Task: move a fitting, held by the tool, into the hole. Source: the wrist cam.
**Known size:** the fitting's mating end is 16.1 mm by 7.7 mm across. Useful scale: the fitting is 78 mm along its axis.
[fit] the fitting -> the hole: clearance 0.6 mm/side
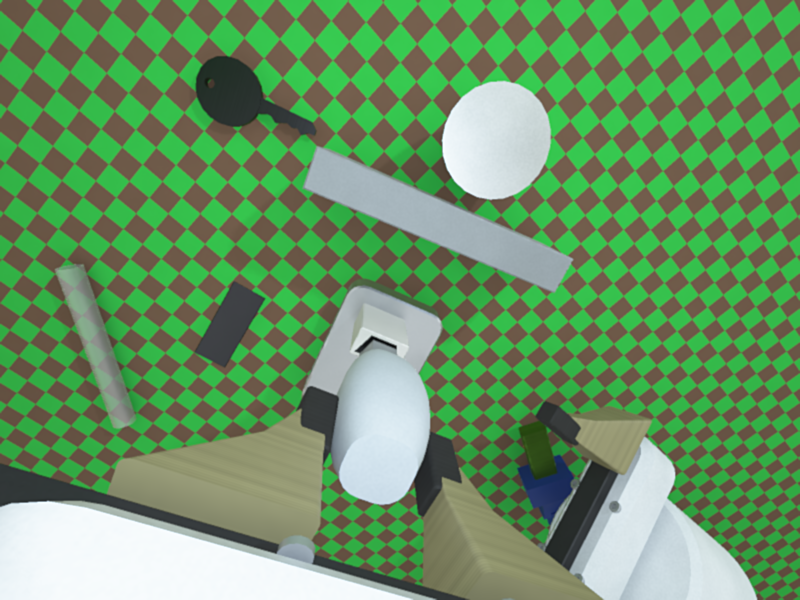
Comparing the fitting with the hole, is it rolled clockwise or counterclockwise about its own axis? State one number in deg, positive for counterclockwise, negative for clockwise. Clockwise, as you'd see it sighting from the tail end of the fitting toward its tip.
1
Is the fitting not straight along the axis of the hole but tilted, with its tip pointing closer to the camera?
No
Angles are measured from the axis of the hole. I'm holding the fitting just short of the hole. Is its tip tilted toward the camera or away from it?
Away from the camera.
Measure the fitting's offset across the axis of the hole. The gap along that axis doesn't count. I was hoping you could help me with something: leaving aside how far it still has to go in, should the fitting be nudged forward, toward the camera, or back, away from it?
back
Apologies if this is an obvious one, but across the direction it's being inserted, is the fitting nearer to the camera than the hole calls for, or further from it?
nearer
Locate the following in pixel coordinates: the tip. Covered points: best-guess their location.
(381, 352)
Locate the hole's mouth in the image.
(379, 350)
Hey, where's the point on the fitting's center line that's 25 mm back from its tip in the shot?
(380, 376)
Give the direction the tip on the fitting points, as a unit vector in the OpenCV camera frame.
[-0.06, -0.19, 0.98]
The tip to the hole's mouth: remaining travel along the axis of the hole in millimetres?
6 mm
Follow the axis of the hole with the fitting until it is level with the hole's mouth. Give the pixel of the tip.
(381, 346)
